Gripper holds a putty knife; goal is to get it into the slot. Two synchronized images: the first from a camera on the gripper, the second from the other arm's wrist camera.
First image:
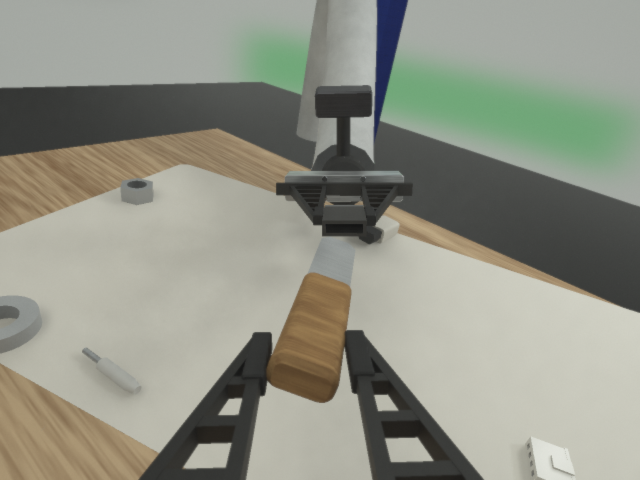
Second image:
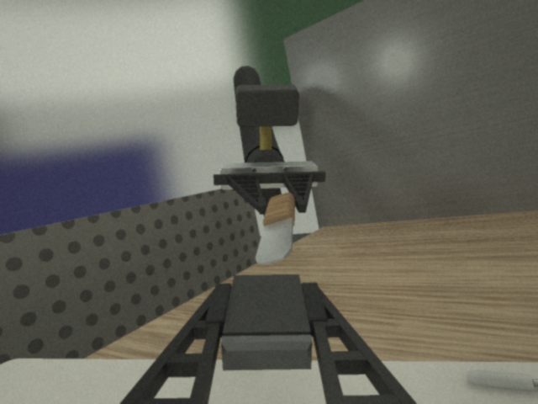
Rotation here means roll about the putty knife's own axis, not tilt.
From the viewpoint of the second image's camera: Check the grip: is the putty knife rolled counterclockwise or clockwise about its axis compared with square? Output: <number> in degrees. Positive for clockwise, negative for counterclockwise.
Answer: -18

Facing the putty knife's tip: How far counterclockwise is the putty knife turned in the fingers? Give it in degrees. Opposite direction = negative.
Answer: 18
